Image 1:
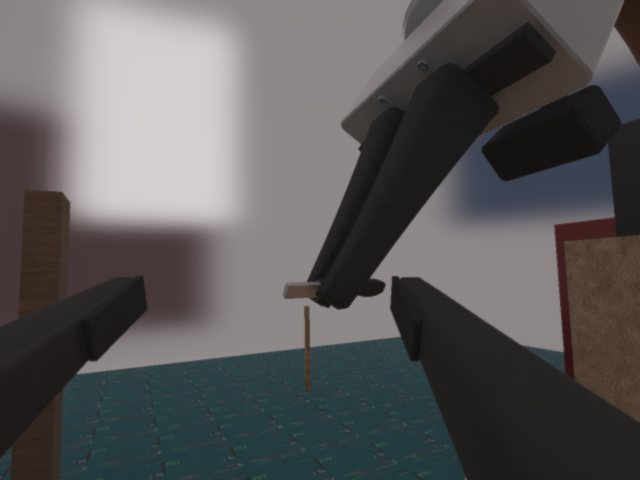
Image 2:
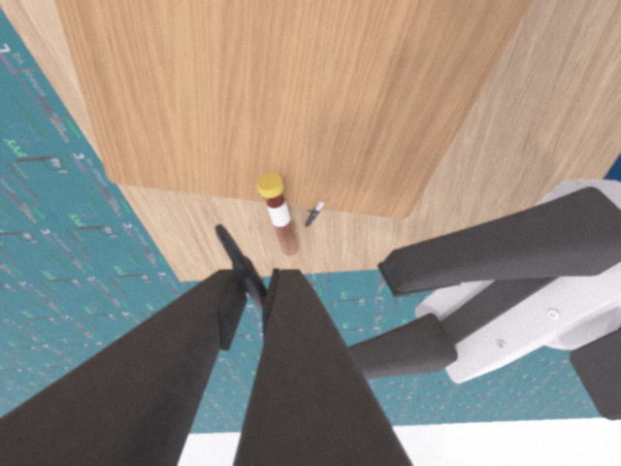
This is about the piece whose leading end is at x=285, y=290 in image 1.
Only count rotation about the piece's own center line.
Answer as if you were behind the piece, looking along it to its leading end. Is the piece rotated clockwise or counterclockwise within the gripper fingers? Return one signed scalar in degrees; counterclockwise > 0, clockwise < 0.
+31

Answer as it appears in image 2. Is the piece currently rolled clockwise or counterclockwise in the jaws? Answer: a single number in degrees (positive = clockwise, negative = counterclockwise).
-31
